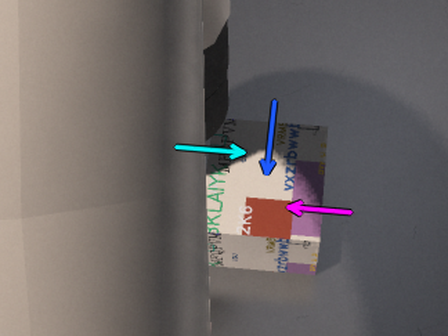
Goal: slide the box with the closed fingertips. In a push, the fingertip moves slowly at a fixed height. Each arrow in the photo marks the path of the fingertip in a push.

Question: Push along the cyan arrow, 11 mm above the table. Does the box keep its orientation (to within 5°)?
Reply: No
